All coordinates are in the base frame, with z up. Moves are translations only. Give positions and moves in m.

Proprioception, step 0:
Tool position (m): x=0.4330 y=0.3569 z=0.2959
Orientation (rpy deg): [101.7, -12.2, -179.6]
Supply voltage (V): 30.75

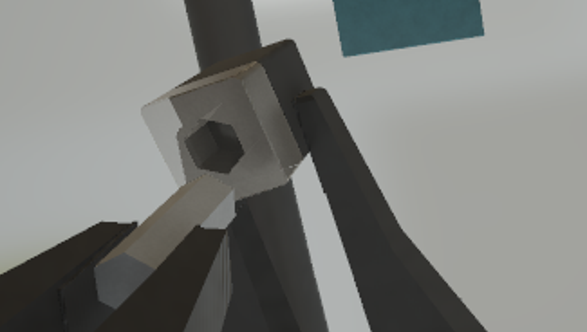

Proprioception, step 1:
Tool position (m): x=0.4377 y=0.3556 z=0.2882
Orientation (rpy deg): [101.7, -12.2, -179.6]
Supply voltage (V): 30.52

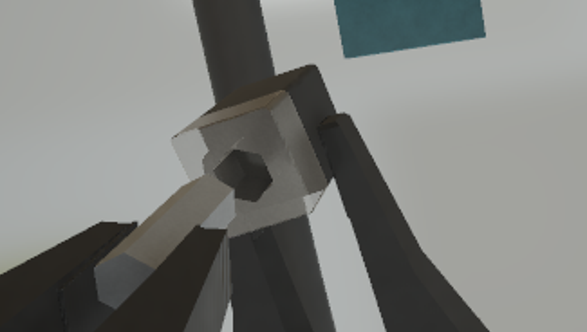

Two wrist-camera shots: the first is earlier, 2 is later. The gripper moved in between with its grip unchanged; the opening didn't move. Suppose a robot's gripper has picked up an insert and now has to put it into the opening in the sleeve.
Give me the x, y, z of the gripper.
x=0.4377 y=0.3556 z=0.2882
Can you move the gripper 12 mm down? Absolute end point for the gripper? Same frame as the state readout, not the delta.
x=0.4377 y=0.3556 z=0.2762
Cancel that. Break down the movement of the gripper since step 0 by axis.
x=0.0047 y=-0.0013 z=-0.0077
